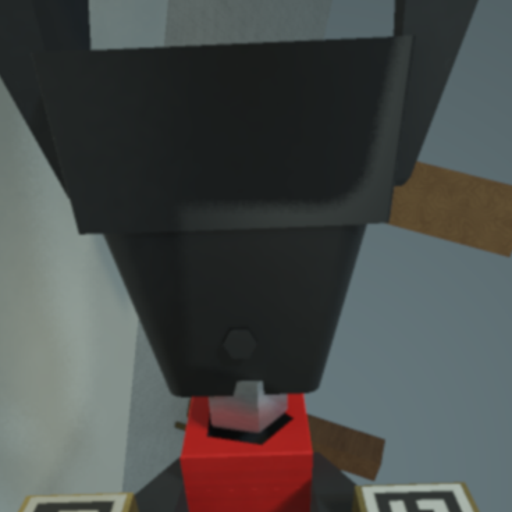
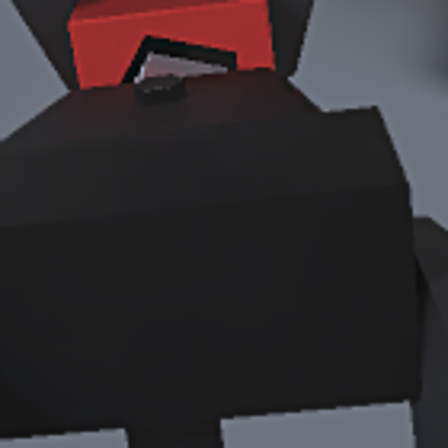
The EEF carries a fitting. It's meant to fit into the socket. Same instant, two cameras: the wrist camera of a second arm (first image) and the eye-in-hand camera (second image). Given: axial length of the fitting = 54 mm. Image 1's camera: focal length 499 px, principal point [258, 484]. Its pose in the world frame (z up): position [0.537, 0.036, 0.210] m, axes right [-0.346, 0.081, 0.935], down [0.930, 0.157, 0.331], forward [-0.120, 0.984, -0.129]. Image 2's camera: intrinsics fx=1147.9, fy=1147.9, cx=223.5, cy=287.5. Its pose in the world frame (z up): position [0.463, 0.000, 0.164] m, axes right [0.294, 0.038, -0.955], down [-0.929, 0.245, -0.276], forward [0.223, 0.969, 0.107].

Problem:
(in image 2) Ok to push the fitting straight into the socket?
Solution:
Yes. It's lined up and straight, so push it straight in.
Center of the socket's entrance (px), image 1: [246, 419]
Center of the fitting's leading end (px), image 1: [246, 412]
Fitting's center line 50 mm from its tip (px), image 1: [228, 89]
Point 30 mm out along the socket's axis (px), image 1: [237, 260]
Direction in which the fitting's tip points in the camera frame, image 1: [0.03, 0.77, 0.64]
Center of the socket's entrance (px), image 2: [180, 103]
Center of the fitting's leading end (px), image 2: [179, 109]
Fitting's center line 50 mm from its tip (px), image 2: [148, 300]
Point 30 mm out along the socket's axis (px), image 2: [165, 197]
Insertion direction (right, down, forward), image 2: [0.02, -0.46, 0.89]
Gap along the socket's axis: 1.4 mm
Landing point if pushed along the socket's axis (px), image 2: [180, 105]
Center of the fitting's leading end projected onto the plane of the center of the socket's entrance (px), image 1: [246, 419]
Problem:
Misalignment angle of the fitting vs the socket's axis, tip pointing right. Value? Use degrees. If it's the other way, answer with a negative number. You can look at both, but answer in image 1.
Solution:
0
